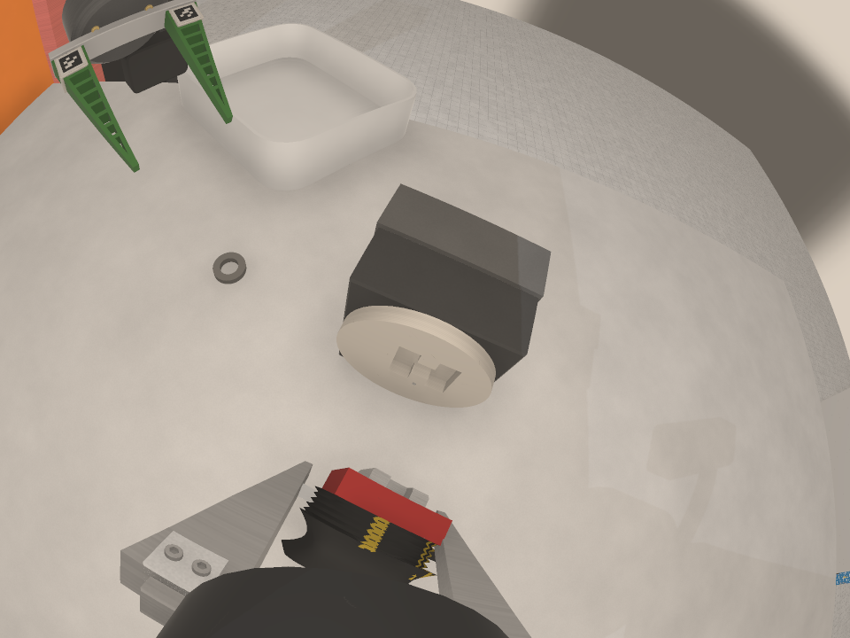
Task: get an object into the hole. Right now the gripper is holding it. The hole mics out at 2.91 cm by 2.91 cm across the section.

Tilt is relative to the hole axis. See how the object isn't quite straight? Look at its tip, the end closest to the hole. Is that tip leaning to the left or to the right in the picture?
Right

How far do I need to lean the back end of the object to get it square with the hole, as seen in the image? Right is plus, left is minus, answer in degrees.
6°

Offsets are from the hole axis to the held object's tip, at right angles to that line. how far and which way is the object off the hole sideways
4.9 mm right

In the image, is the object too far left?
No

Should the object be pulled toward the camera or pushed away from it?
pulled

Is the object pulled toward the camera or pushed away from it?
pushed

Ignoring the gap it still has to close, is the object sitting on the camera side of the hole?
No
